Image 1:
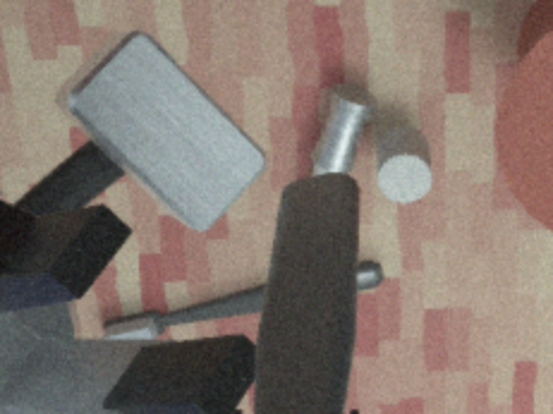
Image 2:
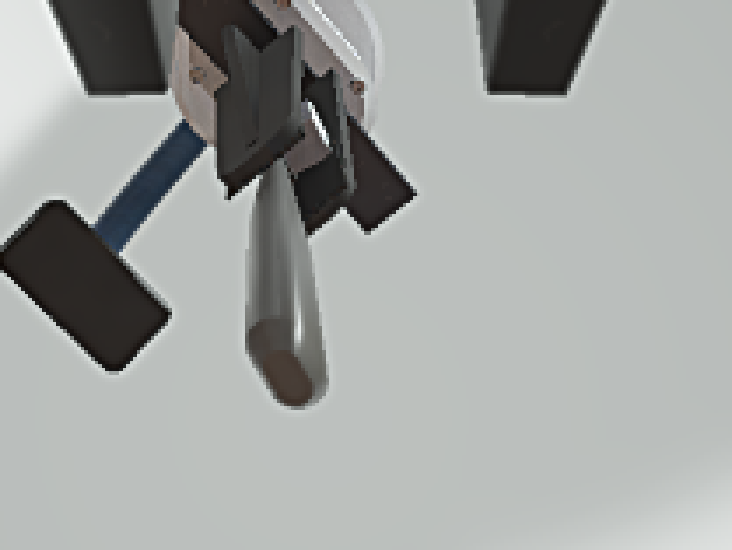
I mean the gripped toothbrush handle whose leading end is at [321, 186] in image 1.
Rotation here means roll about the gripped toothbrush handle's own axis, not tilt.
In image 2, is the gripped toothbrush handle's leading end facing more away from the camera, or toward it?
toward

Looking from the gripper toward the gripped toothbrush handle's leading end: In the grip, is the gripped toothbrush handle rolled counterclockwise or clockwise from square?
counterclockwise
